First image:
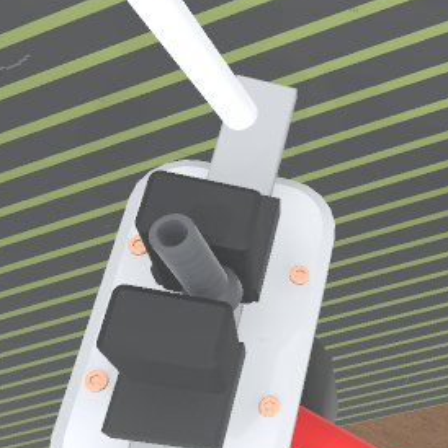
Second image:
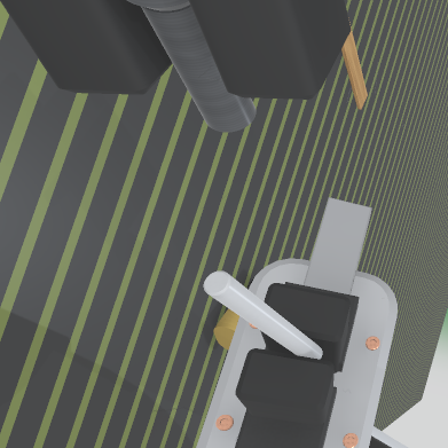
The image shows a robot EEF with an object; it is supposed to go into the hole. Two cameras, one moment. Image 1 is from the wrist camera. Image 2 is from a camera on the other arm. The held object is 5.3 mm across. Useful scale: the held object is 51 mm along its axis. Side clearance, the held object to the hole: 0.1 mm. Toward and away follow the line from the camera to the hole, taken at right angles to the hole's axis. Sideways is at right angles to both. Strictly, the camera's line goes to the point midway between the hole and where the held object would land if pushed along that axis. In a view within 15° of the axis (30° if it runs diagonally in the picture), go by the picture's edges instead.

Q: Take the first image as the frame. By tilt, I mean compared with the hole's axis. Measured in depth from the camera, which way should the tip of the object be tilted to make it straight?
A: Toward the camera
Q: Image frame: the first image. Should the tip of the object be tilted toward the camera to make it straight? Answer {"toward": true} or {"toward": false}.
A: {"toward": true}
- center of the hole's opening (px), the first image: (172, 233)
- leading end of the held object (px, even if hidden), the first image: (241, 116)
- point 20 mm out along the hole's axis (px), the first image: (131, 175)
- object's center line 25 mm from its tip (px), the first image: (169, 19)
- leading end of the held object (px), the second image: (216, 282)
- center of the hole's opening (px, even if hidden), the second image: (230, 114)
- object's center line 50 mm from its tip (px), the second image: (311, 353)
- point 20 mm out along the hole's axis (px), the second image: (266, 186)
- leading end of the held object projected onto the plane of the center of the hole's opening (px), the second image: (144, 194)
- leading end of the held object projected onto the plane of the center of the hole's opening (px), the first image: (280, 207)
